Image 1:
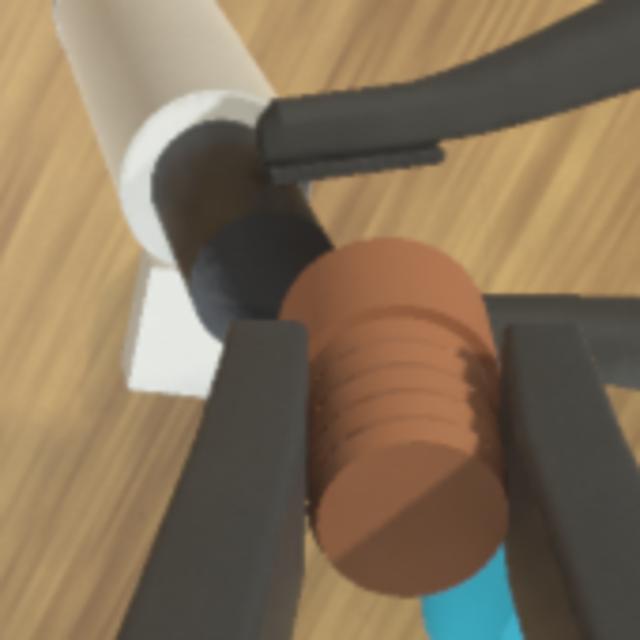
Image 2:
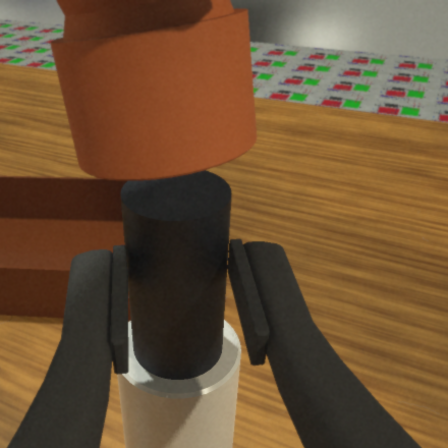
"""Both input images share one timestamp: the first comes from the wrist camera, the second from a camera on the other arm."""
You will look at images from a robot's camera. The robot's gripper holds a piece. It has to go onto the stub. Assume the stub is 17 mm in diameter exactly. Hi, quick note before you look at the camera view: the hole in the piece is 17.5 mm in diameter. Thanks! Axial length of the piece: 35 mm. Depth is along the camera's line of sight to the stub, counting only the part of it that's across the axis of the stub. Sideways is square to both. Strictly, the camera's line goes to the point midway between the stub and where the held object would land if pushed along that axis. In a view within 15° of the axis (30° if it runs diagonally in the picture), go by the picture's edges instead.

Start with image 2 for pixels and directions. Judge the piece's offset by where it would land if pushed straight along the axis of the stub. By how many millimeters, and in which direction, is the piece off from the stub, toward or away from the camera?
10 mm toward the camera
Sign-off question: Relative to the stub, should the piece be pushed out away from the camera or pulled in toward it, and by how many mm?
Out away from the camera, 10 mm
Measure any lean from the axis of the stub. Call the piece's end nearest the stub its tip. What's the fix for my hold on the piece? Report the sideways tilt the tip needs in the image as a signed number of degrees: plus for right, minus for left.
-7.4°
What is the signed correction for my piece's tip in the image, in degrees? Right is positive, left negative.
-7.4°
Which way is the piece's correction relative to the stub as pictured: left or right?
Right
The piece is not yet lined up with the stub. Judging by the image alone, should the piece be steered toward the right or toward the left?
Toward the right
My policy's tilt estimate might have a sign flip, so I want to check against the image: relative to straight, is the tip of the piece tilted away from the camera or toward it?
The tip is tilted toward the camera.
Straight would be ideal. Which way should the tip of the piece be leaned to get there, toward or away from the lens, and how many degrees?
Away from the lens, 8.5°
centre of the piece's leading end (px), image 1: (382, 327)
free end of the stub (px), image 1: (267, 284)
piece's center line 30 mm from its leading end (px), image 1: (408, 490)
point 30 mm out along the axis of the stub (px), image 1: (323, 398)
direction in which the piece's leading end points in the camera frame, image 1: [-0.04, -0.53, 0.85]
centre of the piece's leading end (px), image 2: (167, 149)
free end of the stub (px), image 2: (176, 191)
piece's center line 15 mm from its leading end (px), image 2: (147, 18)
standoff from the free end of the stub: 12 mm
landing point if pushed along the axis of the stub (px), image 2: (168, 227)
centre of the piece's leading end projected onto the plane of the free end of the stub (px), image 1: (358, 287)
